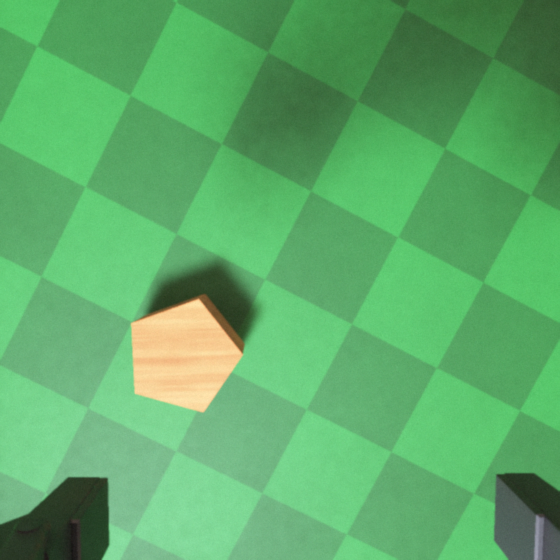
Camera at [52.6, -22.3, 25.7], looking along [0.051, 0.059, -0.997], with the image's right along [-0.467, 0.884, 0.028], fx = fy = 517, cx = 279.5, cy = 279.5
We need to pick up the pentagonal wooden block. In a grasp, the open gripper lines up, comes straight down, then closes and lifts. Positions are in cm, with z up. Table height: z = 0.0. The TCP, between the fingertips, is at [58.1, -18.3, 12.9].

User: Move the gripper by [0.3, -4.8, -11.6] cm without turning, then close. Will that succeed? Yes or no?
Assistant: Yes

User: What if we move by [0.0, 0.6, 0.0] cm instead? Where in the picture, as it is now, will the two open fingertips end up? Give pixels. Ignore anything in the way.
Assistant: [130, 521] and [513, 516]

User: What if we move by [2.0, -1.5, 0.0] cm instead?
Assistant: [19, 553] and [405, 548]

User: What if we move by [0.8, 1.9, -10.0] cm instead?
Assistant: [206, 429] and [424, 428]

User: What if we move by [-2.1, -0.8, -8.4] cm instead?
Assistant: [176, 353] and [414, 352]

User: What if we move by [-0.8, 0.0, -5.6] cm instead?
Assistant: [165, 412] and [437, 411]

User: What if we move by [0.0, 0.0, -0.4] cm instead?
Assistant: [114, 503] and [488, 499]
